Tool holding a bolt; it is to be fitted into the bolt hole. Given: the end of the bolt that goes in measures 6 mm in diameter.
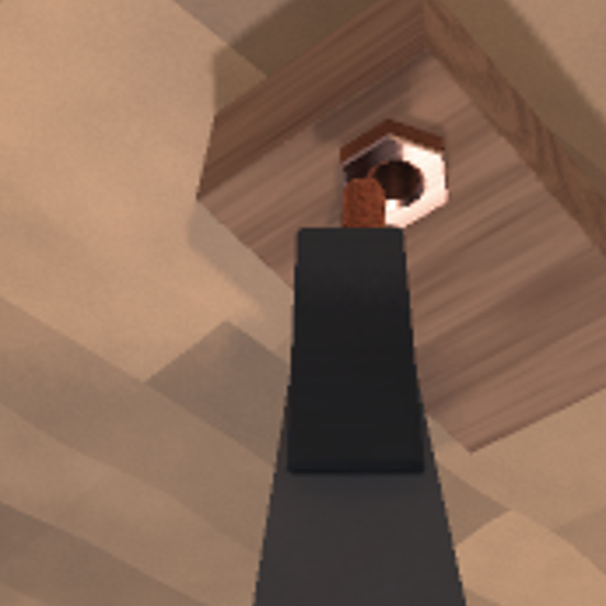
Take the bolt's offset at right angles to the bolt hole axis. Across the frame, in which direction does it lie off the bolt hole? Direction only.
left
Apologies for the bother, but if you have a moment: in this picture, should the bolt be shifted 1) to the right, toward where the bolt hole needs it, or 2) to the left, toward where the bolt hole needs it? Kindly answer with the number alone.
1
